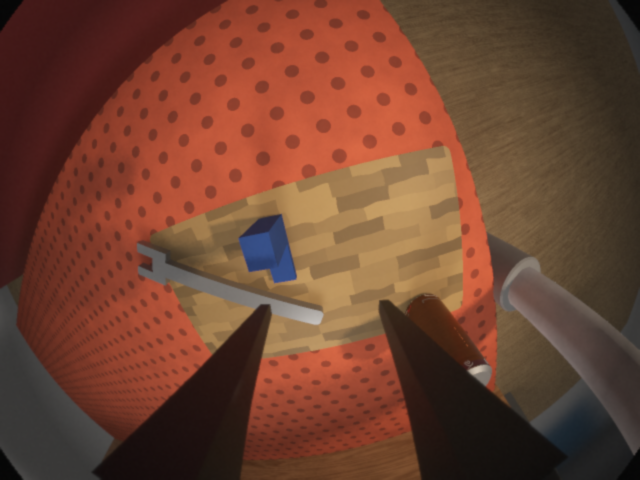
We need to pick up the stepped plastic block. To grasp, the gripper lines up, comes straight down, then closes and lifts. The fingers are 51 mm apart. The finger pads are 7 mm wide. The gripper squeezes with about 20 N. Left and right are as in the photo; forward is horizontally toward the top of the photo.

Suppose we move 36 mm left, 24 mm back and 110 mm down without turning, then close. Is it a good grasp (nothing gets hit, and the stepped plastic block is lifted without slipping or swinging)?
No

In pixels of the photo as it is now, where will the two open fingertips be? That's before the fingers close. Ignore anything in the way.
(257, 262) and (311, 261)

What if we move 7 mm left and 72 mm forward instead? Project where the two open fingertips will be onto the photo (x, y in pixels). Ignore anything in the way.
(242, 148) and (372, 141)

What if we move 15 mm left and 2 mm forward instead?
(241, 303) and (348, 302)
